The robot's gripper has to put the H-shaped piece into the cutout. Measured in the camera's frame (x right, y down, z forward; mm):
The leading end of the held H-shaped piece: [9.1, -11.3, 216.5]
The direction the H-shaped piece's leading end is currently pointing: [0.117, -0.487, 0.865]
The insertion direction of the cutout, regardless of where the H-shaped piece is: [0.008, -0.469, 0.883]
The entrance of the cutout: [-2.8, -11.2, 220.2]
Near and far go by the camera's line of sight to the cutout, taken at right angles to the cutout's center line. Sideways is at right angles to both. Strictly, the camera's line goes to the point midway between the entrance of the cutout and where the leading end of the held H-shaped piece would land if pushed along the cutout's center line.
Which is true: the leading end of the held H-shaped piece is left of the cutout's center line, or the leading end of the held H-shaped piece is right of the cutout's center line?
Right
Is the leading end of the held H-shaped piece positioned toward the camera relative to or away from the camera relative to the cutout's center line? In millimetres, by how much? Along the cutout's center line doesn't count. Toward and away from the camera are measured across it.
Toward, 1.6 mm
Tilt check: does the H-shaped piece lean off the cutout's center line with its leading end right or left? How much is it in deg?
Right, 6.3°
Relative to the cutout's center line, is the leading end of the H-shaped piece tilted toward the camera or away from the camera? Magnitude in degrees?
Toward, 1.3°
